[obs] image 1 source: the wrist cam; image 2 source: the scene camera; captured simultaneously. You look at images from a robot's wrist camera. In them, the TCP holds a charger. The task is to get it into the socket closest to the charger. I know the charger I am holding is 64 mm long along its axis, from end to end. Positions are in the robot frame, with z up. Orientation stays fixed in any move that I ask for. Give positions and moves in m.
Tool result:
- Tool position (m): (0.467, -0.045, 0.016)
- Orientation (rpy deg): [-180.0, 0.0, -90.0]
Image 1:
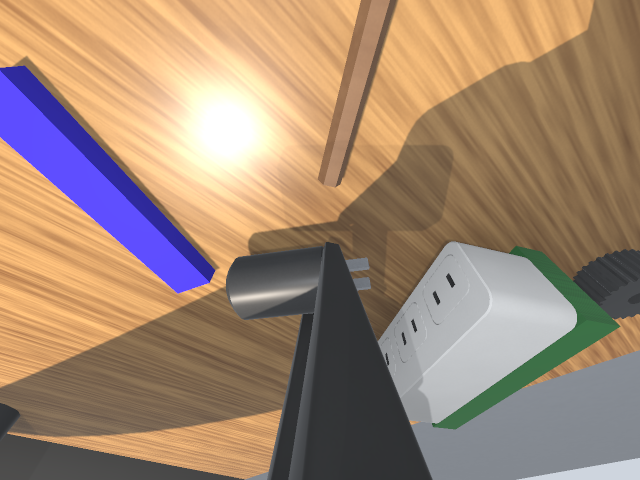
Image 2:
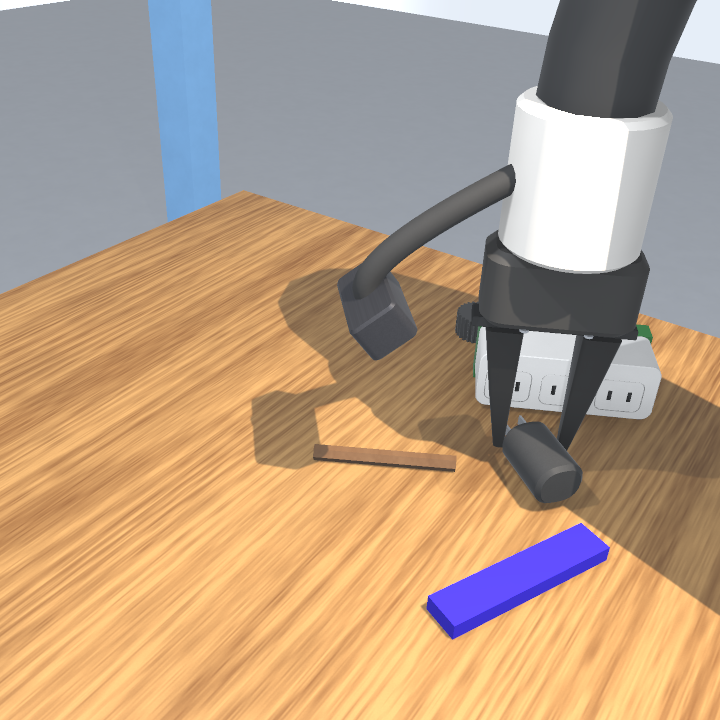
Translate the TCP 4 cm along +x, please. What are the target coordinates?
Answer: (0.507, -0.045, 0.016)
